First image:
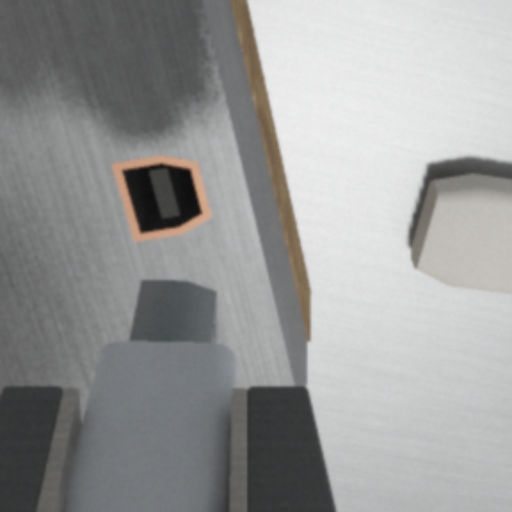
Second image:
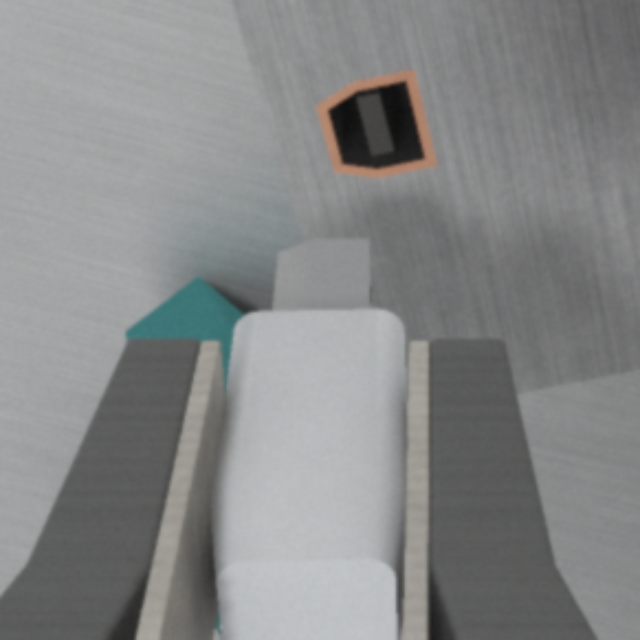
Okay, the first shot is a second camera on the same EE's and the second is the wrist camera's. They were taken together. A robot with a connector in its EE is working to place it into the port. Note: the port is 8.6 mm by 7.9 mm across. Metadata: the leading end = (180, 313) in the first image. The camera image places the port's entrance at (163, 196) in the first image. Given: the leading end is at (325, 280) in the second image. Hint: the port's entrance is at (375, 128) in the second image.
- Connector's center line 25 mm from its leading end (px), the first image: (155, 482)
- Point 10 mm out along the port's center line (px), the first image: (153, 238)
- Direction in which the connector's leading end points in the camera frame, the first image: [0.03, -0.51, 0.86]
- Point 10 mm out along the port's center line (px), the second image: (377, 179)
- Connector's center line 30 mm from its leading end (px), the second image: (312, 531)
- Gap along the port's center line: 25.6 mm
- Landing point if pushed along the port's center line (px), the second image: (328, 134)
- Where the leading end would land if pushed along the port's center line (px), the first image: (201, 193)
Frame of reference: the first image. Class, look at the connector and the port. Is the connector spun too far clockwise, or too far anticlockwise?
clockwise
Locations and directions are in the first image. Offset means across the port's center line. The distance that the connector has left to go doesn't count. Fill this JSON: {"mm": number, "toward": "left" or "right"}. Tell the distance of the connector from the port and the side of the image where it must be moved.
{"mm": 4.3, "toward": "left"}
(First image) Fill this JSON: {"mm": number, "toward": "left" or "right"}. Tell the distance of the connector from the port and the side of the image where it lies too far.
{"mm": 4.3, "toward": "right"}
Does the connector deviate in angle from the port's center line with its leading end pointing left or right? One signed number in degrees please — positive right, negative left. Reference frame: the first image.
-1.0
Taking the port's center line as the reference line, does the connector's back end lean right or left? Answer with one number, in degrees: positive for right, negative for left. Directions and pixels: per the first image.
1.0
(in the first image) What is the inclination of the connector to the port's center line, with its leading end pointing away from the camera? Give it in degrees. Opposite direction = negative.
-0.5
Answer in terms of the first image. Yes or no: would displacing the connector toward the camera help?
No
